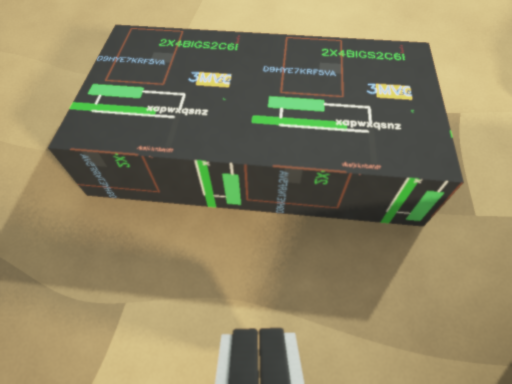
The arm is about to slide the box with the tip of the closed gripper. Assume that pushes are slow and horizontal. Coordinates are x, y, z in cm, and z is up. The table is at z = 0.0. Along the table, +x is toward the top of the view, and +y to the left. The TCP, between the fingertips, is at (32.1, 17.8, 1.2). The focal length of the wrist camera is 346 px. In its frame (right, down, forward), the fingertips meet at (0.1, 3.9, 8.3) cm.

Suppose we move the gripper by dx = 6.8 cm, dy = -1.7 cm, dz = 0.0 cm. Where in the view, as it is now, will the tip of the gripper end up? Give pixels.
(307, 138)

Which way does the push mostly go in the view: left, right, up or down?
up

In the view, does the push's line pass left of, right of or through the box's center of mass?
Right of it

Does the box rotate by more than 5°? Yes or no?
Yes

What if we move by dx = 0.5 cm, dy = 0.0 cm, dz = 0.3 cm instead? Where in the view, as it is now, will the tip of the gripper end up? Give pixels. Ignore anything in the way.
(258, 329)
